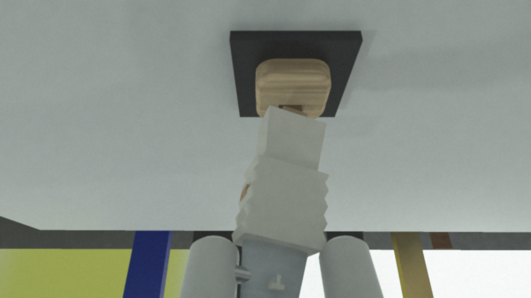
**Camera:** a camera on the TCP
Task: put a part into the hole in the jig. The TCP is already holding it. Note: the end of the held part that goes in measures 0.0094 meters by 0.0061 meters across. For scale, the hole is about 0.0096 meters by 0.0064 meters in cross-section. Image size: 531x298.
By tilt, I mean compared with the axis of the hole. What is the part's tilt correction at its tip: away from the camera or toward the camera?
The tip needs 5° toward the camera.

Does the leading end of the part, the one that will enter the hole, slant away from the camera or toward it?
away

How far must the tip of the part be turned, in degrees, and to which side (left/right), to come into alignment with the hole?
8 degrees, left

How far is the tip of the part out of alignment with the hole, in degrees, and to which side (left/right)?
8 degrees, right

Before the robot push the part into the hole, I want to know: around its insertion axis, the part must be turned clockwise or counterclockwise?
Counterclockwise

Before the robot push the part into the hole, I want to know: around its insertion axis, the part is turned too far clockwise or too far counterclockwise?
Too far clockwise

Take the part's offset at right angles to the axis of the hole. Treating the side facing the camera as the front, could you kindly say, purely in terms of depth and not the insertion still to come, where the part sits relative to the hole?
In front of it

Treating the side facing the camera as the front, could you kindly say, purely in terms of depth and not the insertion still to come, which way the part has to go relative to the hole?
Toward the back

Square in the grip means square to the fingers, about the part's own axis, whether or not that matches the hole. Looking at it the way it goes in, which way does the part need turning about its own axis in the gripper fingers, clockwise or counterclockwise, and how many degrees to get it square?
17° counterclockwise
